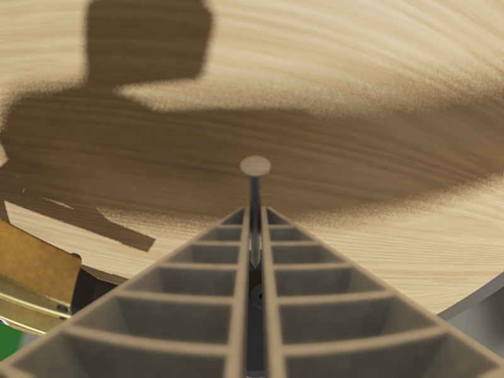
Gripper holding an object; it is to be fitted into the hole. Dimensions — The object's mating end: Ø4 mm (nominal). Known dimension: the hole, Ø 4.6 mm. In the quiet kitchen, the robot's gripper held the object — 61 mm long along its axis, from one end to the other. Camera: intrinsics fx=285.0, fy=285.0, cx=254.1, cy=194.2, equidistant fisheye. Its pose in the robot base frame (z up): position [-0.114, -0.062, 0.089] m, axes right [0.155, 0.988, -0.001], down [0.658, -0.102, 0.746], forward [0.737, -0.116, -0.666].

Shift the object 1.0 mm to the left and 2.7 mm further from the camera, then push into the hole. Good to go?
Not yet. That move goes the wrong way. Swing the object's back end 9° to the left, pivoting on its tip. Shift the object 1.0 mm to the left and 2.7 mm nearer to the camera. Then slide it straight in.

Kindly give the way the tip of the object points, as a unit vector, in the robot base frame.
[0.99, -0.15, 0.03]

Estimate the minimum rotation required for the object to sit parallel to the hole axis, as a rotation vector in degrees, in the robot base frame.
[0, 2, 9]

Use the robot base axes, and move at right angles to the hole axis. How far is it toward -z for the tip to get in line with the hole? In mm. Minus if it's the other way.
-2.9

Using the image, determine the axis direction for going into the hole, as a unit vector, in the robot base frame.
[1.00, 0.00, 0.00]

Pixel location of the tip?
x=255, y=267

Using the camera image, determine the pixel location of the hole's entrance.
x=262, y=294

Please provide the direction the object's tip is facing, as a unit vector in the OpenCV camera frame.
[0.00, 0.69, 0.73]

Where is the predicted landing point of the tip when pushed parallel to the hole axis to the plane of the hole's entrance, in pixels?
x=263, y=289
